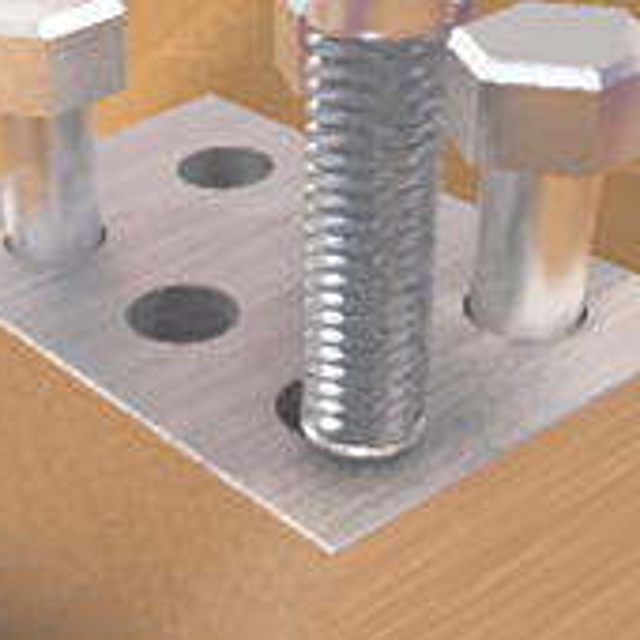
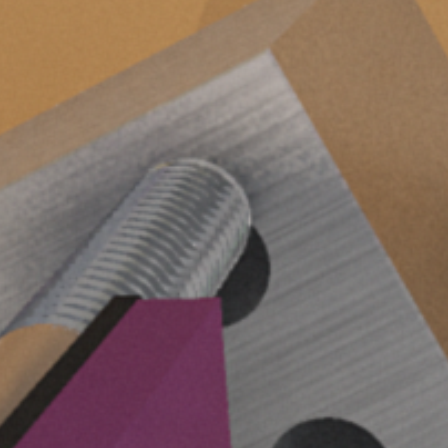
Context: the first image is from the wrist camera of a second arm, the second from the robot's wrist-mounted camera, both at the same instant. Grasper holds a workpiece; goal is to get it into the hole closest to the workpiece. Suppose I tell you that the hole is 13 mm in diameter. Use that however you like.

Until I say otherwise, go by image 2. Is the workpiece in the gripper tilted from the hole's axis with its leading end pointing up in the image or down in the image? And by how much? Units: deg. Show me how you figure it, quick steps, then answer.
Leading end at (191, 214)
10 mm back along its center line: (163, 251)
If it were straight, that would be at (163, 248)
The difference has a component of 3.5 px down in the image
At about 10.62 px/mm, that's 3.5 / 10.62 = 0.3 mm
Its rear end leans asin(0.3 / 10) = 2° that way, so its leading end points up in the image
So: up, 2 degrees

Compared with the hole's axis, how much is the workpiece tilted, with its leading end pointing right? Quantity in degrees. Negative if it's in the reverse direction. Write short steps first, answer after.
Leading end at (191, 214)
10 mm back along its center line: (163, 251)
If it were straight, that would be at (163, 248)
The difference has a component of 0.6 px left
At about 11.06 px/mm, that's 0.6 / 11.06 = 0.1 mm
Its rear end leans asin(0.1 / 10) = 1° that way, so its leading end points right
So: 1

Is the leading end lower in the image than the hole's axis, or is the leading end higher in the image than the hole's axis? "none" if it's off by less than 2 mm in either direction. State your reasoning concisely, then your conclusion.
Leading end at (191, 214), hole at (203, 266)
Gap along the axis ≈ 1.5 mm
Pushed straight in, it lands at (195, 210)
Its miss has a component of 56.4 px up in the image
Scale that way ≈ 9.93 px/mm
Offset = 56.4 / 9.93 = 5.7 mm
So: higher
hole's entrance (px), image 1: (339, 405)
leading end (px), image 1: (362, 424)
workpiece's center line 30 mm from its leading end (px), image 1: (374, 135)
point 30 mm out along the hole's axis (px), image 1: (350, 130)
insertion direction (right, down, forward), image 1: [0.09, 0.80, 0.59]
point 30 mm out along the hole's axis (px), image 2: (112, 388)
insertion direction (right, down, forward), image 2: [0.01, -0.20, 0.98]
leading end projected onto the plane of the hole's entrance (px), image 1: (361, 437)

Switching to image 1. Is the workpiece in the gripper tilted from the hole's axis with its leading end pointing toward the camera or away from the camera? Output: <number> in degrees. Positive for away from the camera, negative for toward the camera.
-2

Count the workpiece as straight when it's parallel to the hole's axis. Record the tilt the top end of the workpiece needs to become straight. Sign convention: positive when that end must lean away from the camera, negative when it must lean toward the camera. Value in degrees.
-2°

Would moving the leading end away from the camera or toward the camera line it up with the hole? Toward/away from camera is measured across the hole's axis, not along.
away
